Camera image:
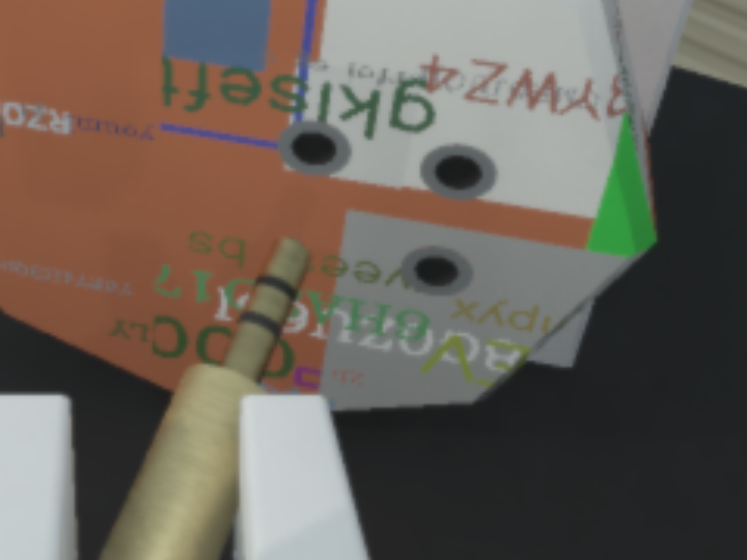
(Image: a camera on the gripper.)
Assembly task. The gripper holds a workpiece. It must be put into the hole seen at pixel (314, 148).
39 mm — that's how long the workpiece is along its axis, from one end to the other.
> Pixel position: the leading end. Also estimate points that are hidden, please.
[294, 246]

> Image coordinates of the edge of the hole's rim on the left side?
[291, 144]

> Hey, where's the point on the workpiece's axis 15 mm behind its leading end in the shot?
[225, 405]

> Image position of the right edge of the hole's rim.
[336, 153]

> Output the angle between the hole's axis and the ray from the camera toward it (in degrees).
42

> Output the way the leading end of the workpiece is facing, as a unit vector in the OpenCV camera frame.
[0.40, -0.71, 0.58]

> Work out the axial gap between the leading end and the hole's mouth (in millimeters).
18

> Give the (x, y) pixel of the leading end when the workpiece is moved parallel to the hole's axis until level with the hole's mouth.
[321, 107]

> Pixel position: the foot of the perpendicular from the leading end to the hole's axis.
[286, 288]

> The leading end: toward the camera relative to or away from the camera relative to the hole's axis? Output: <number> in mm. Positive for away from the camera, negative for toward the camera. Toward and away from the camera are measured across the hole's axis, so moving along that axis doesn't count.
-5

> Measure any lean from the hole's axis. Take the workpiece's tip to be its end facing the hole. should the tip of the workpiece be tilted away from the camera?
yes

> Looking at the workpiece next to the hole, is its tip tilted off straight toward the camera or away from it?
Its tip is tilted off toward the camera.

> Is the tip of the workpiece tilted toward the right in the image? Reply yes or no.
yes
